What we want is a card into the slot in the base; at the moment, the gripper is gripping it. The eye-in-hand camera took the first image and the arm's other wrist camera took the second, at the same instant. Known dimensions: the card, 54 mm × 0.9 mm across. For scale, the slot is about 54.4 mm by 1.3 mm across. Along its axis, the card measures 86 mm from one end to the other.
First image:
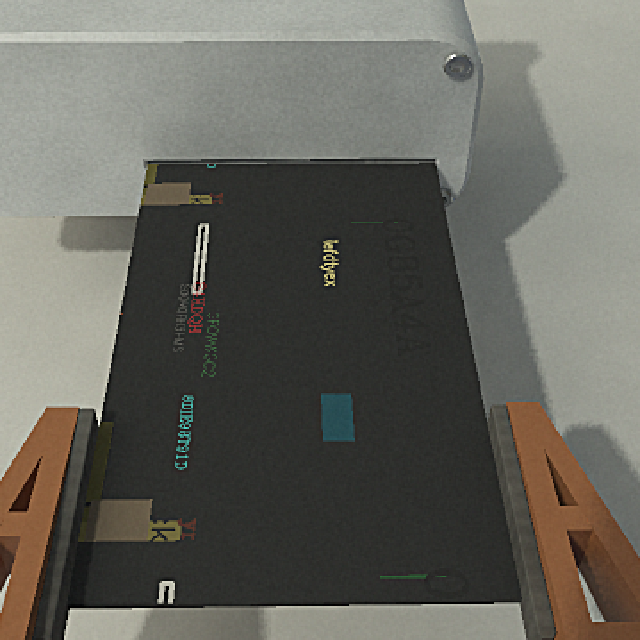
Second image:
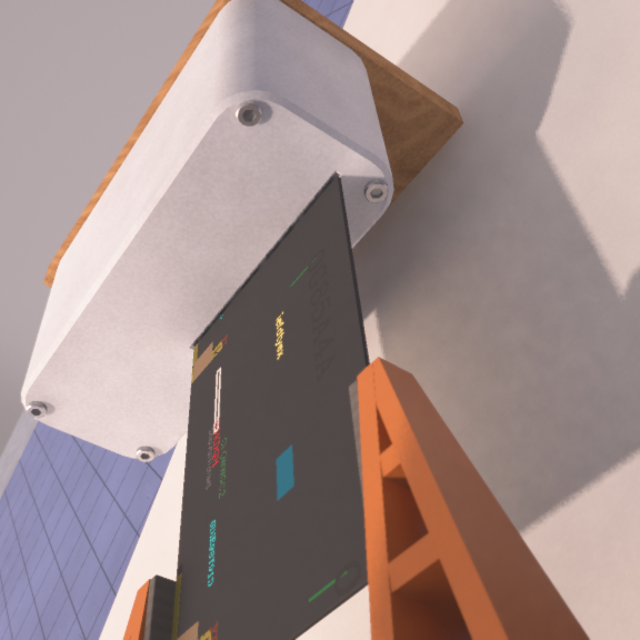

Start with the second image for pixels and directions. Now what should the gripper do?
It's lined up and straight, so guide it straight in.
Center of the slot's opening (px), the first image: (291, 164)
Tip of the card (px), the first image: (291, 165)
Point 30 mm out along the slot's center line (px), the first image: (292, 275)
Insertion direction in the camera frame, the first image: [-0.01, -0.65, 0.76]
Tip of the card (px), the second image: (261, 269)
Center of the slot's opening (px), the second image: (260, 268)
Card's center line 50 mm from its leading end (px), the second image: (264, 451)
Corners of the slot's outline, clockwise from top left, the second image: (333, 177), (338, 180), (199, 346), (194, 344)
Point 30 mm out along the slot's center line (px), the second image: (262, 367)
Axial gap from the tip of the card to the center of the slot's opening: 0 mm
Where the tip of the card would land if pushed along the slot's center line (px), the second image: (261, 268)
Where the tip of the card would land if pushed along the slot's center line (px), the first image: (291, 164)
